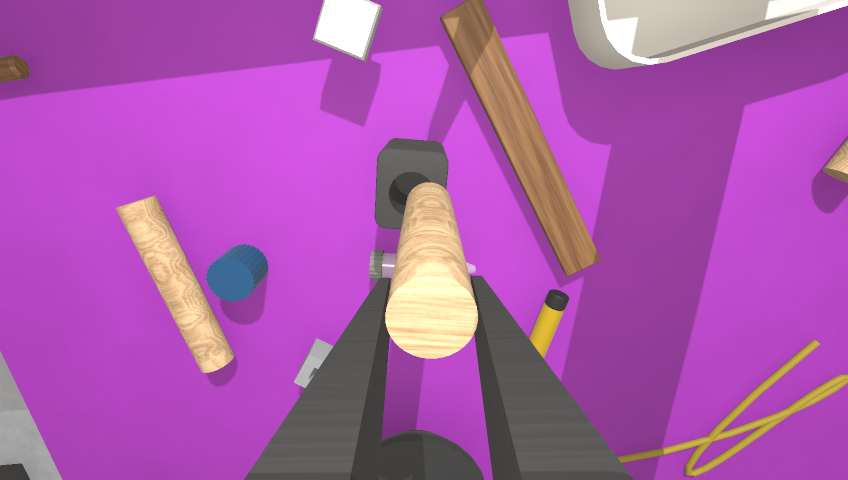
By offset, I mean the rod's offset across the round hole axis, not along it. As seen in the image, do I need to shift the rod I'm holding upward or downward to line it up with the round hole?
upward
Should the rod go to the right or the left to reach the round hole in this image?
The left
